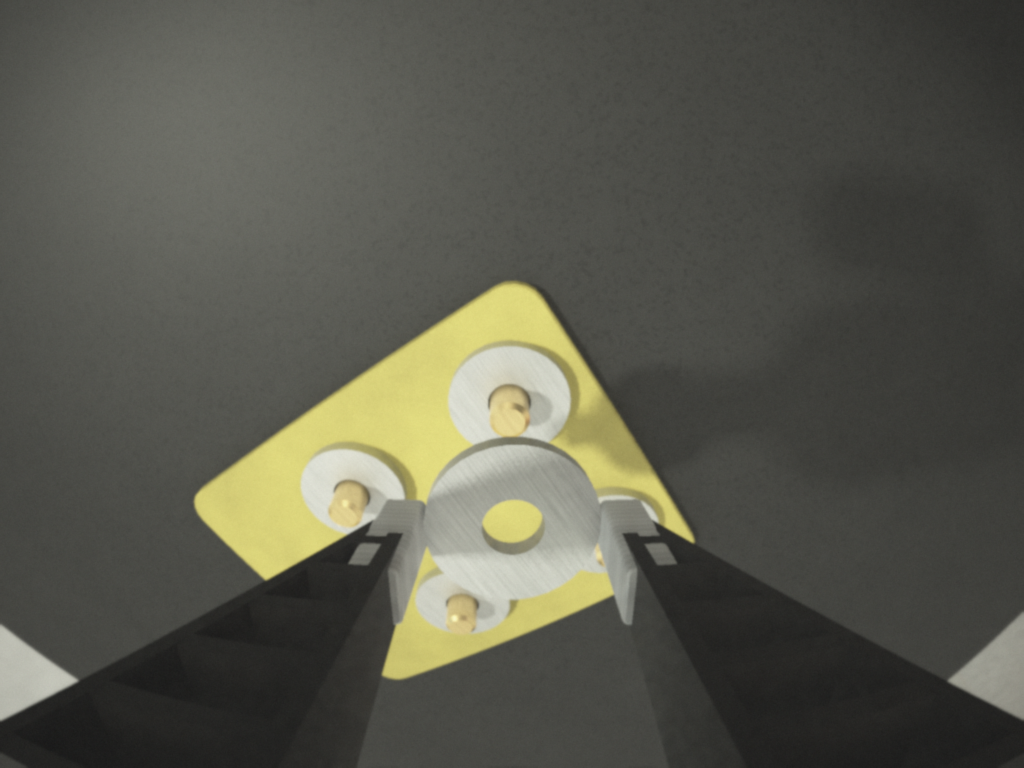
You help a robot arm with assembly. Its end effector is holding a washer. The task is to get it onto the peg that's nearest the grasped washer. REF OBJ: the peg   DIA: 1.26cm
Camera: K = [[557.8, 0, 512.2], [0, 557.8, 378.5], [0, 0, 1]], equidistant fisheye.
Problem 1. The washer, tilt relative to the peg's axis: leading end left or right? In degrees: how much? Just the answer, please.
3° left
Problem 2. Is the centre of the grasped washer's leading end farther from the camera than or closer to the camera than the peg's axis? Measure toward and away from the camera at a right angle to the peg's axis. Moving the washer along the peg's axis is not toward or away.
closer
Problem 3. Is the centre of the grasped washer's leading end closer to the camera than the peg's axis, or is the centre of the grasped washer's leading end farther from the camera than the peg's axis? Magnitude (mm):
1.6 mm closer
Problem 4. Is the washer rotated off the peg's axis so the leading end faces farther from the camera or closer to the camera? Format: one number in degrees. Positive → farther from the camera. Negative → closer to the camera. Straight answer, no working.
+11
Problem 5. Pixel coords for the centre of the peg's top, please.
x=509, y=422
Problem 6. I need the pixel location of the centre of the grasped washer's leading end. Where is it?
x=511, y=516
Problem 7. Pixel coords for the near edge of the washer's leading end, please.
x=509, y=436
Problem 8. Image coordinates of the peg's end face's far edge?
x=510, y=435
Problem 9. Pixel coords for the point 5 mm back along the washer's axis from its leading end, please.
x=513, y=526
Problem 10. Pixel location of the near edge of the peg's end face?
x=509, y=409
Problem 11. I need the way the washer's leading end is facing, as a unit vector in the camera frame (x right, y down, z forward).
[-0.06, -0.24, 0.97]
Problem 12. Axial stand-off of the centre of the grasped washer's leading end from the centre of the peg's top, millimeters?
47.6 mm
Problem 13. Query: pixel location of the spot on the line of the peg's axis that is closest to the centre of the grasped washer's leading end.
x=511, y=521
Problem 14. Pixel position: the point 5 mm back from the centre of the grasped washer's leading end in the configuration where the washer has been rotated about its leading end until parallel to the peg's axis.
x=512, y=530
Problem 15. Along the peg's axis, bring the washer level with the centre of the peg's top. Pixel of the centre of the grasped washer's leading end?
x=509, y=418
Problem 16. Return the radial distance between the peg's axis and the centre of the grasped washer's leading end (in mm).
1.6
